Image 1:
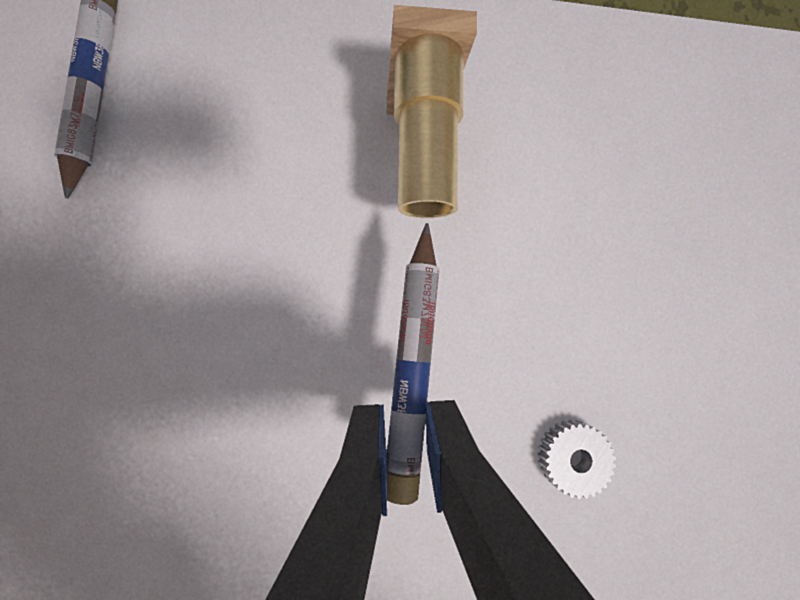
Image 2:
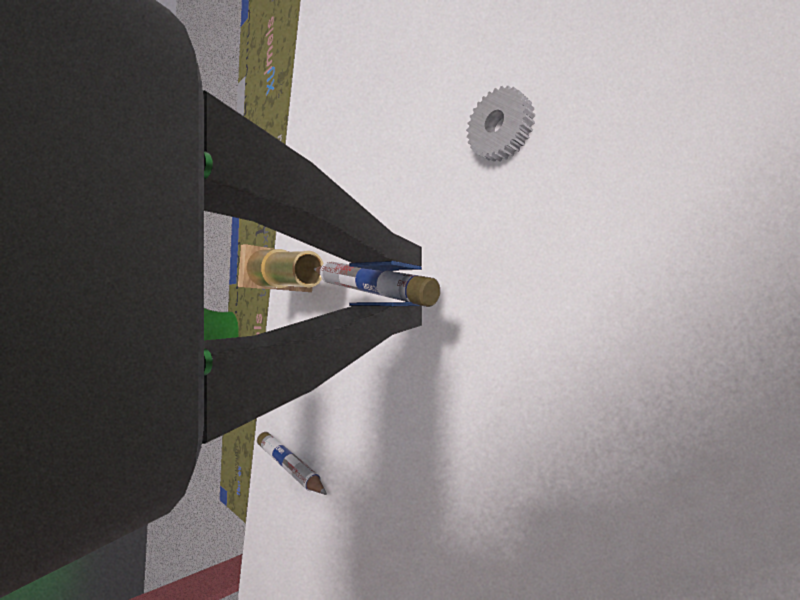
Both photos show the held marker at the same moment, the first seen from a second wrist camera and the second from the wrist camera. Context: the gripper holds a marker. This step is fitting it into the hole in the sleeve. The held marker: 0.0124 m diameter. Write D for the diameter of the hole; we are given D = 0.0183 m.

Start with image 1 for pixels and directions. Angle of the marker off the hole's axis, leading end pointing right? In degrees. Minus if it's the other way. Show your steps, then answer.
Leading end at (427, 223)
50 mm back along its center line: (413, 358)
If it were straight, that would be at (425, 358)
The difference has a component of 11.8 px left
At about 2.78 px/mm, that's 11.8 / 2.78 = 4.2 mm
Its rear end leans asin(4.2 / 50) = 5° that way, so its leading end points right
So: 5

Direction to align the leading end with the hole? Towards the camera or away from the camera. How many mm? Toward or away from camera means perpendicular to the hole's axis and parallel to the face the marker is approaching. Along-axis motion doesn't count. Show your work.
Image 1: leading end at (427, 223), hole at (427, 210)
Image 2: leading end at (315, 269), hole at (309, 269)
Let g be the gap along the axis, d the offset away from image 1's camera, and s the offset to the right in image 1
s ≈ -0.2 mm
In image 1 it looks 5.0 mm out along the axis: 0.95 g + 0.3 d = 5.0
In image 2 it looks 3.7 mm out along the axis: 0.52 g + 0.85 d - 0.05 s = 3.7
Solving: g = 4.8 mm, d = 1.4 mm
So: towards, 1.4 mm

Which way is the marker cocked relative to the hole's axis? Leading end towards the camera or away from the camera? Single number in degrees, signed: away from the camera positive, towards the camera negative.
4

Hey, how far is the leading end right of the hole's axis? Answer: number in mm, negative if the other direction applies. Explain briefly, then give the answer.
Leading end at (427, 223), hole at (427, 210)
Gap along the axis ≈ 4.8 mm
Pushed straight in, it lands at (427, 211)
Its miss has a component of 0.5 px left
Scale that way ≈ 2.69 px/mm
Offset = 0.5 / 2.69 = 0.2 mm
So: -0.2

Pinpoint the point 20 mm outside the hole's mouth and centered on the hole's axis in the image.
(427, 263)

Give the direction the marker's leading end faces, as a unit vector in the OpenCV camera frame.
[0.10, -0.99, 0.13]

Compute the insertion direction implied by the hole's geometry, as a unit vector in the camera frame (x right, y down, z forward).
[0.01, -1.00, 0.08]

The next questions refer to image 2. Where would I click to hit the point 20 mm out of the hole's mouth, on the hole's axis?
(327, 269)

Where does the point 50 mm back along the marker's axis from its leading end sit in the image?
(364, 279)

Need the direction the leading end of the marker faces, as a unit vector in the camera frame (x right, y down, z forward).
[-0.65, -0.16, 0.74]

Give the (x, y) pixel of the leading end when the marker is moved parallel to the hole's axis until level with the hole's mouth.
(311, 269)

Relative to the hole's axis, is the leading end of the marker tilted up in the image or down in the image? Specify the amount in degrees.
up, 5 degrees
